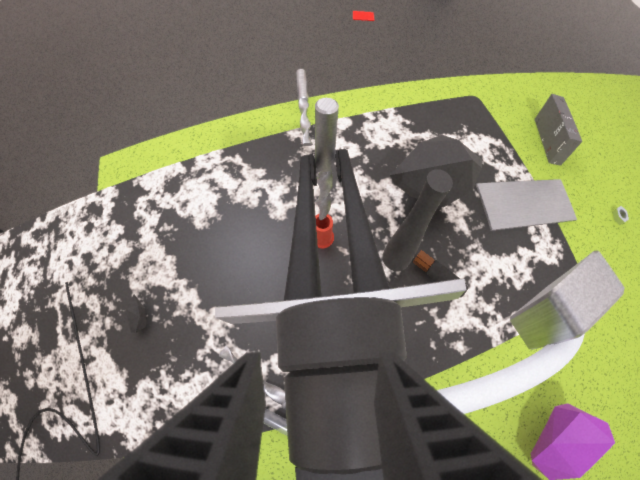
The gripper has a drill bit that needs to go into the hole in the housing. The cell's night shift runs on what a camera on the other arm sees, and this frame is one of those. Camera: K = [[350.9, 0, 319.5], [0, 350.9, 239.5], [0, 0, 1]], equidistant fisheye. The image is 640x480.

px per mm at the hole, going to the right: 1.3
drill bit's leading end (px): (322, 213)
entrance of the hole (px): (322, 222)
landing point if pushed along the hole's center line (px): (322, 222)

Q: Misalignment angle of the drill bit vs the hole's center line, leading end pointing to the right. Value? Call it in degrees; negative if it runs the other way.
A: 0
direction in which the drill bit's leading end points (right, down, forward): [-0.01, 0.40, 0.92]
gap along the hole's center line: 14.6 mm
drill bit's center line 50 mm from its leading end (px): (324, 177)
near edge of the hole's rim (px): (322, 228)

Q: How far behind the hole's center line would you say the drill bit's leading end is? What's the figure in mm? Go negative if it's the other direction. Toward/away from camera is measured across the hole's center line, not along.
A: 0.0

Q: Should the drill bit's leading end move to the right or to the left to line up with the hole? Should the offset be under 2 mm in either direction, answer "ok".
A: ok
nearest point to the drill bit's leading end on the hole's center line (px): (322, 213)
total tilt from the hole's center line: 1 degree
